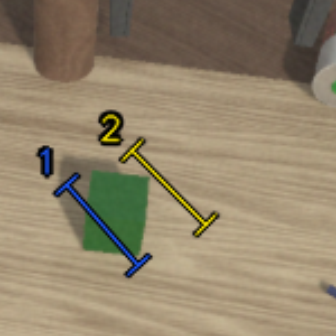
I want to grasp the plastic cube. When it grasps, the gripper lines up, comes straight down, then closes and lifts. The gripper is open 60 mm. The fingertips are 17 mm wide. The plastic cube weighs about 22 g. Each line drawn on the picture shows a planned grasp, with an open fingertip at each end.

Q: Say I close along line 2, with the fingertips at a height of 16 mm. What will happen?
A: The fingers miss it, and close on air.
